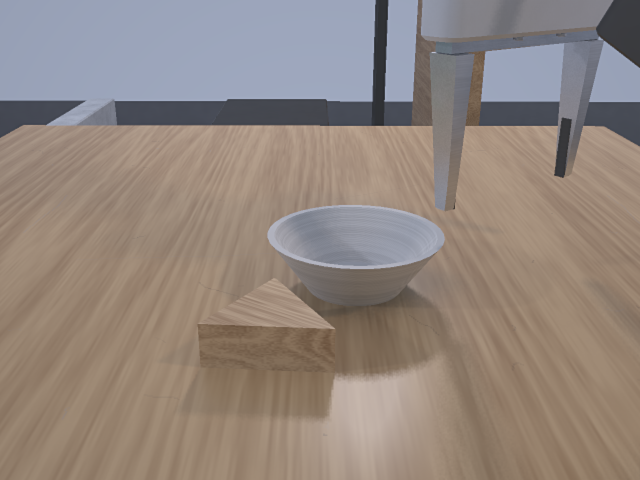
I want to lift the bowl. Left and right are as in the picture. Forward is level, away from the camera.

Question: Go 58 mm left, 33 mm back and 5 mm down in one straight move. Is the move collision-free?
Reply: Yes
